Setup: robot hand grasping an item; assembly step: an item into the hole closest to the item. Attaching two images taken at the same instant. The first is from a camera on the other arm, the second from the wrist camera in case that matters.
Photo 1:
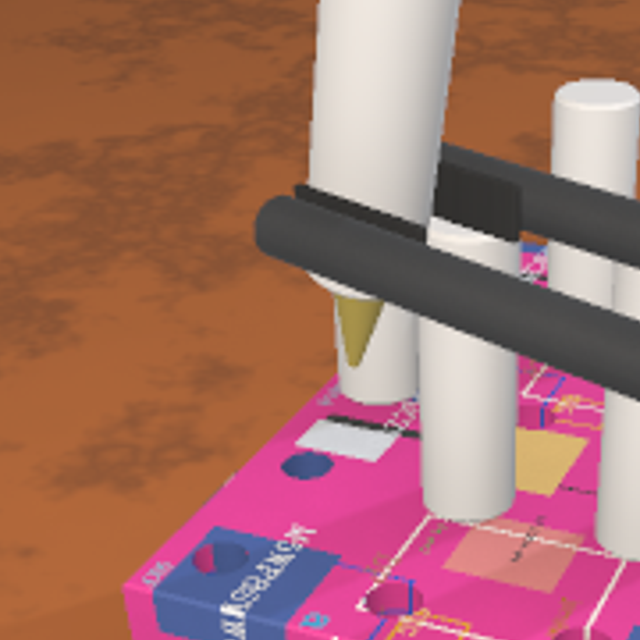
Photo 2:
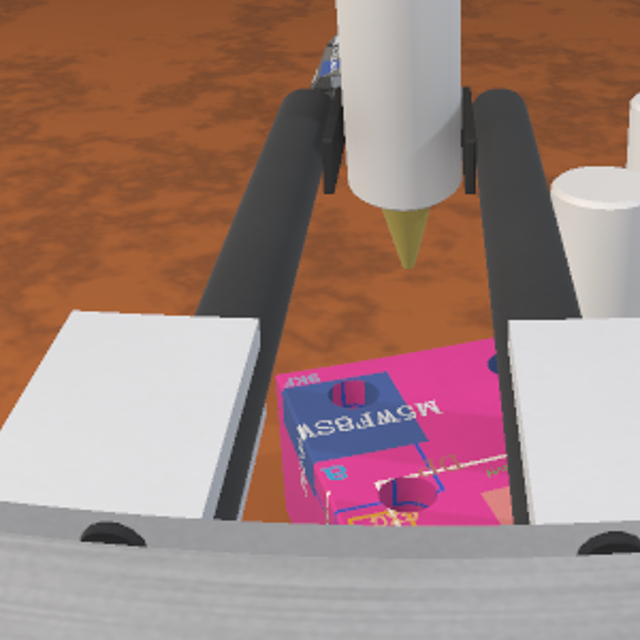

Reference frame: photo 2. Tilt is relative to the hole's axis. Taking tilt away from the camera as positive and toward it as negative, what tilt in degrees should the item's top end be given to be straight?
+12°
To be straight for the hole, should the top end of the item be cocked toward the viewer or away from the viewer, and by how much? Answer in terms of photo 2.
Away from the viewer, 12°
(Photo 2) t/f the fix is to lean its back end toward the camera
false
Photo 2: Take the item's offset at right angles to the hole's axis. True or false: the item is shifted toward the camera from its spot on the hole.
False
